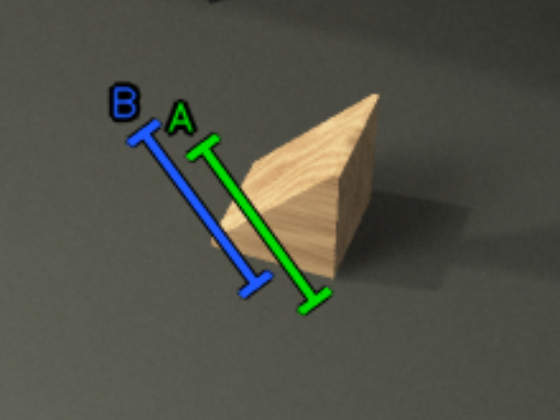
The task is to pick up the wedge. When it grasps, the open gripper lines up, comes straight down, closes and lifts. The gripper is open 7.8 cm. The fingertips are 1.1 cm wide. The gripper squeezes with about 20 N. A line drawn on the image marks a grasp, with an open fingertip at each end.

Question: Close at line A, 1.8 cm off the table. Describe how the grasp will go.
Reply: It slips out of the fingers as they lift.
